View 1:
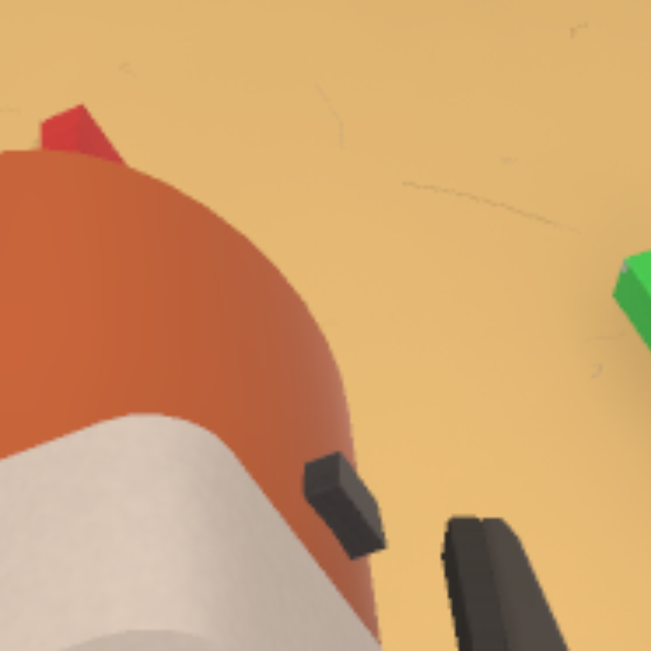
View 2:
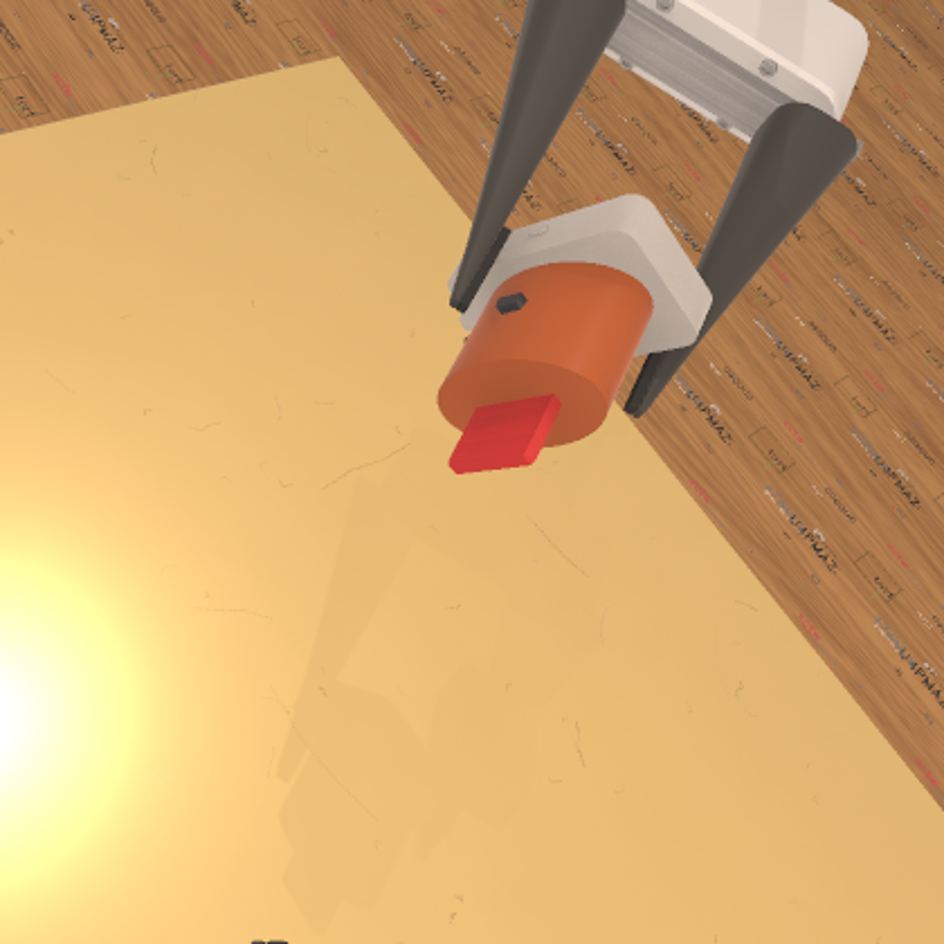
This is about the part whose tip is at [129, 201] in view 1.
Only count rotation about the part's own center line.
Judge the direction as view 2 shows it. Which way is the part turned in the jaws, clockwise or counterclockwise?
Clockwise
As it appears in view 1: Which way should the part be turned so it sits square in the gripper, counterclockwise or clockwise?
Clockwise
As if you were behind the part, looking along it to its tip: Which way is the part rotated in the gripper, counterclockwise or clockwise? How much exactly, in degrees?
Counterclockwise, 30.3°
